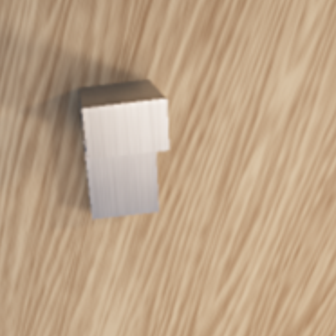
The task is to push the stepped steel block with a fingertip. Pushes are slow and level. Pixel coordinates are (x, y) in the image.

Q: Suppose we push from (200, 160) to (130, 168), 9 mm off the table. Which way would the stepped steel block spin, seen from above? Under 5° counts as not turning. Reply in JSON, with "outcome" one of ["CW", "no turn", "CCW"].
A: {"outcome": "CW"}

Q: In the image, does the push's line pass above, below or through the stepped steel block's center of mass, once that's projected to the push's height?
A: Below it

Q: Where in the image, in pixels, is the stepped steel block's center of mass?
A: (120, 134)

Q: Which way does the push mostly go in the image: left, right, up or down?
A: left
